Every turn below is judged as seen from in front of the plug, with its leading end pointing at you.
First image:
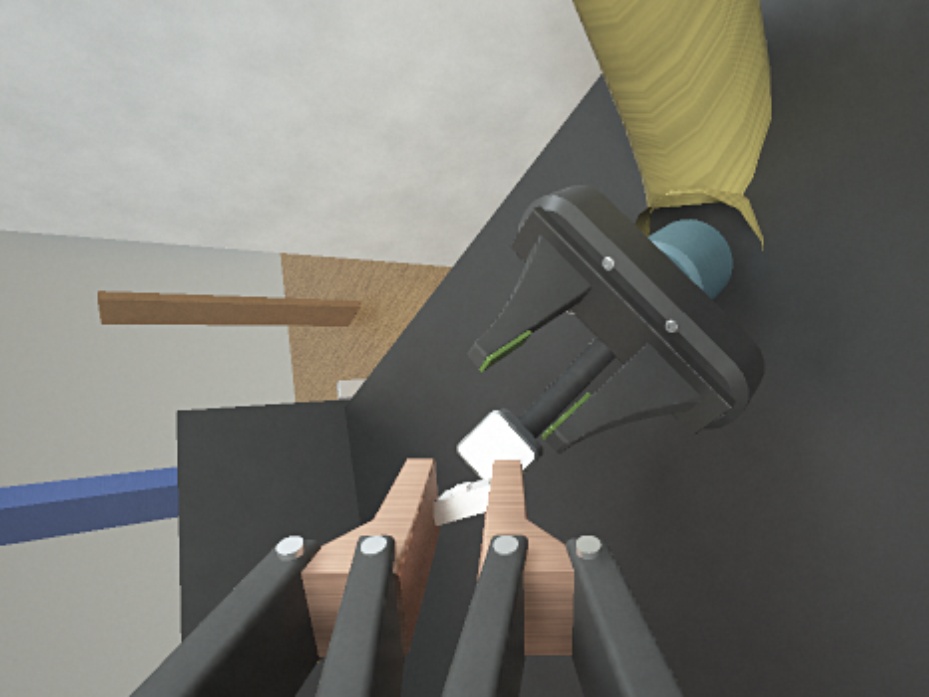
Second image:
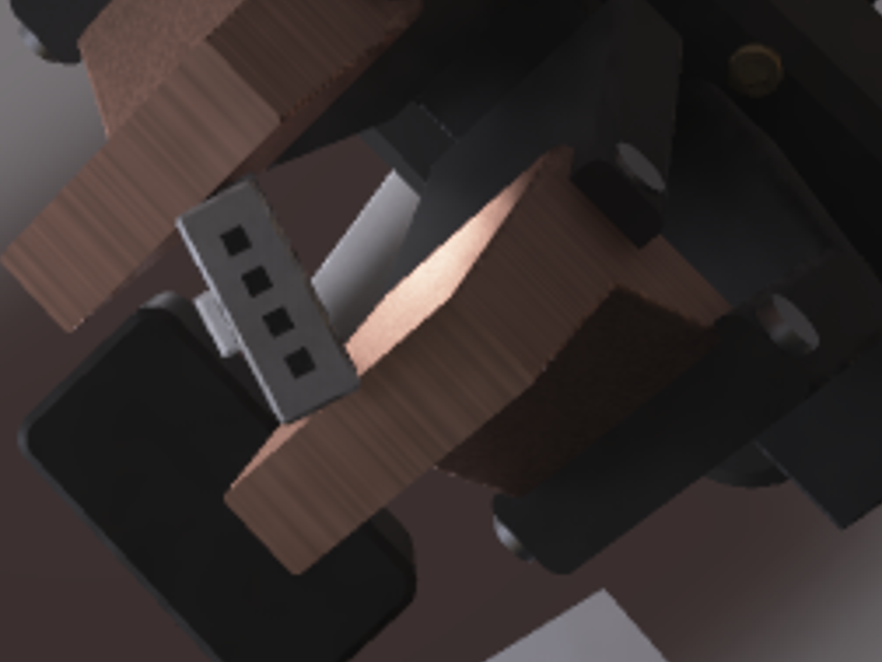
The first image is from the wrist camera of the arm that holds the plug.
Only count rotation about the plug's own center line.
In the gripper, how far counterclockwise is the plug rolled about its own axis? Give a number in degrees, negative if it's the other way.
-16

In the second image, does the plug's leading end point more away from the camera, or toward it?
toward
